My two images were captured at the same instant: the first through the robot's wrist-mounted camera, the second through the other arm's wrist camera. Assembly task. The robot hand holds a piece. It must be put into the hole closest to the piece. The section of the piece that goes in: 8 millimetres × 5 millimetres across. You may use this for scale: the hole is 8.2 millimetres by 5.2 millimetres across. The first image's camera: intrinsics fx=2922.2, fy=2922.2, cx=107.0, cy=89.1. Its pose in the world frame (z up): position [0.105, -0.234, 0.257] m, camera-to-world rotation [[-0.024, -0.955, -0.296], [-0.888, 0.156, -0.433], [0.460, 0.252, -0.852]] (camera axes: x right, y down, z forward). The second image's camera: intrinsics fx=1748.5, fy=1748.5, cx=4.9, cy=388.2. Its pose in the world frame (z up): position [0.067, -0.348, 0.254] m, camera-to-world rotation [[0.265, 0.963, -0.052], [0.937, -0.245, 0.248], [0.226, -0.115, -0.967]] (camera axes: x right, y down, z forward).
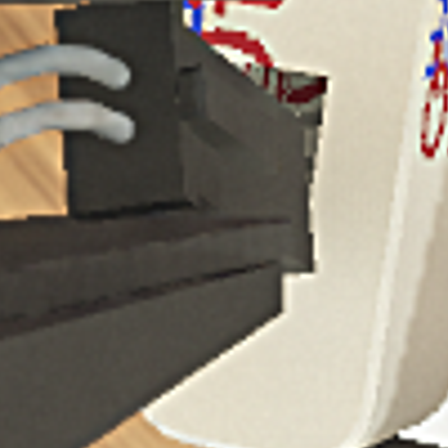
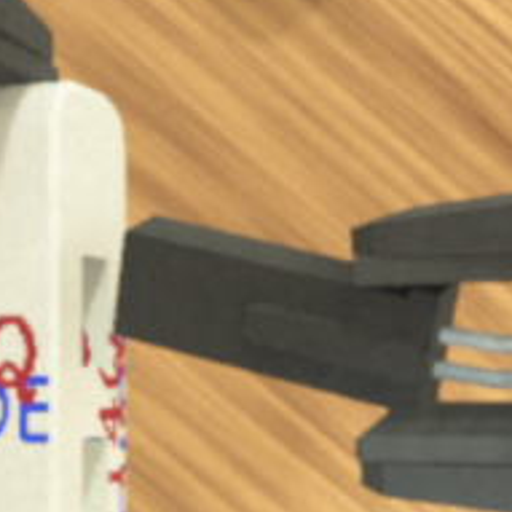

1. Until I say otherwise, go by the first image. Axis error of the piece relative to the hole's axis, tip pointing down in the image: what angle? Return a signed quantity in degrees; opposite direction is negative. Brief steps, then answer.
Tip at [263, 203]
20 mm back along its center line: [140, 117]
If it were straight, that would be at [113, 228]
The difference has a component of 106.4 px up in the image
At about 22.14 px/mm, that's 106.4 / 22.14 = 4.8 mm
Its rear end leans asin(4.8 / 20) = 14° that way, so its tip points down in the image
Final answer: 14
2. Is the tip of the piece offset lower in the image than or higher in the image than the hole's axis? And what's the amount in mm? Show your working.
Tip at [263, 203], hole at [270, 145]
Gap along the axis ≈ 3.2 mm
Pushed straight in, it lands at [284, 200]
Its miss has a component of 55.8 px down in the image
Scale that way ≈ 19.05 px/mm
Offset = 55.8 / 19.05 = 2.9 mm
Final answer: lower, 2.9 mm
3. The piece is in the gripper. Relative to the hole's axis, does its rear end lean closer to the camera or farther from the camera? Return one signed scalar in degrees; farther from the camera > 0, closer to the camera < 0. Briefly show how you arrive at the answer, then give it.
Tip at [263, 203]
20 mm back along its center line: [140, 117]
If it were straight, that would be at [113, 228]
The difference has a component of 35.9 px closer to the camera
At about 20.41 px/mm, that's 35.9 / 20.41 = 1.8 mm
Its rear end leans asin(1.8 / 20) = 5° that way, so its tip points farther from the camera
Final answer: -5
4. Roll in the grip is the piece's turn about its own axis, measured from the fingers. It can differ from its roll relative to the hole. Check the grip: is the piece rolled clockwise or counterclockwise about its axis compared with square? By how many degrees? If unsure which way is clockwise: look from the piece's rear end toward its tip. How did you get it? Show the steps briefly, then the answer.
Across its tip, its midline runs from [257, 128] to [270, 279]
Square in the fingers, that would run from [268, 127] to [259, 280]
So it's rolled about 8° counterclockwise
Final answer: counterclockwise, 8 deg
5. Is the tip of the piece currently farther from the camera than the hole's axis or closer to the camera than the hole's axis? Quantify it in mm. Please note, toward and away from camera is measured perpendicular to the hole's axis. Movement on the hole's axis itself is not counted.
closer, 0.4 mm
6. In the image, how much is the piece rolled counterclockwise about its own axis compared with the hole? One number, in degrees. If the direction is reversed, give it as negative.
18
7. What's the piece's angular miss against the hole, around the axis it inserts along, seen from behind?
18 degrees counterclockwise
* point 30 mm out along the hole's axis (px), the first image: [35, 172]
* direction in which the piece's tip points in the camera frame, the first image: [0.33, 0.23, 0.92]
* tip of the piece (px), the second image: [130, 273]
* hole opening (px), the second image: [95, 312]
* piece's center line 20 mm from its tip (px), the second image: [395, 340]
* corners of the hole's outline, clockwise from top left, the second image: [82, 254], [108, 258], [108, 367], [82, 367]
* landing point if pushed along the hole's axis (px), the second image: [89, 274]
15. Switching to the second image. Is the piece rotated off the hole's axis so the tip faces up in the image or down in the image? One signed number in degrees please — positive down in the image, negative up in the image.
-15
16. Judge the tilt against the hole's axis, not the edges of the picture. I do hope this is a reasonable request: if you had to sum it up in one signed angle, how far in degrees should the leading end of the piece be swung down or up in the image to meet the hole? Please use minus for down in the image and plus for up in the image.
-15°
